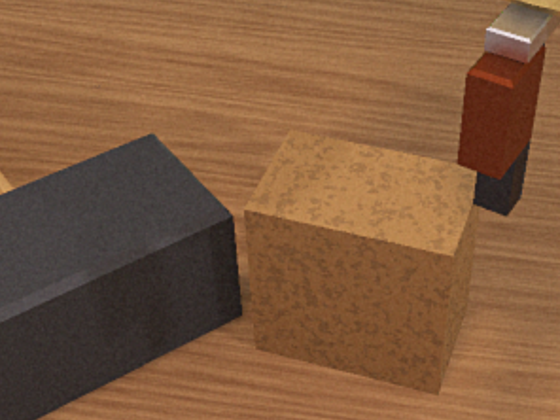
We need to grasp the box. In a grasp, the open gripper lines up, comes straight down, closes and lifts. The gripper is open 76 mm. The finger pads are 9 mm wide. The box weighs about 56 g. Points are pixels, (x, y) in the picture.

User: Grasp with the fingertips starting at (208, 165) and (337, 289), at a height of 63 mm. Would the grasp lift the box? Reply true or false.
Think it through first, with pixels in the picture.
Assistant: Way in: clear.
The fingers overlap it by 7 mm from their tips.
They meet a corner or a slope.
That's too steep for friction to hold.
Answer: false
